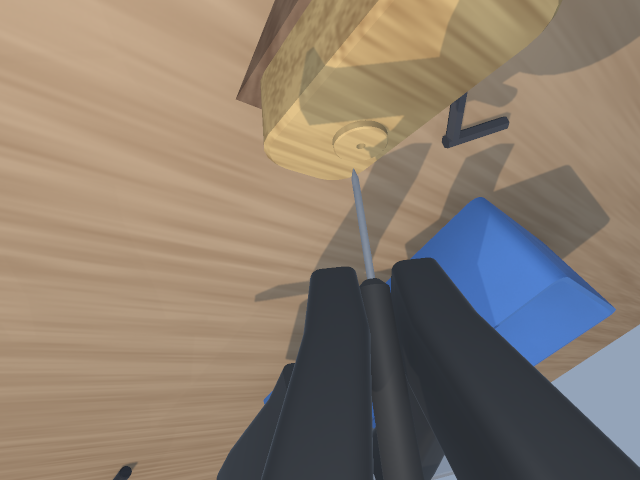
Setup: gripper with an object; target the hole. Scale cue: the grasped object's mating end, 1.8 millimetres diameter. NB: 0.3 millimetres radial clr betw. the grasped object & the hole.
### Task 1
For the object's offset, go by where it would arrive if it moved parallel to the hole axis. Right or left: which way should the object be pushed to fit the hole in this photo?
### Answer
It should be pushed to the right.
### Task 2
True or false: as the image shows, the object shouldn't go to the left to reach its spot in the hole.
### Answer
True
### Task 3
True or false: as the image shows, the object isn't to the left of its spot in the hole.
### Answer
False
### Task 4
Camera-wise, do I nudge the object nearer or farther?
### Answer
farther
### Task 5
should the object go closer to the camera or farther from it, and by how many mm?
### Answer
farther from the camera, 1.9 mm
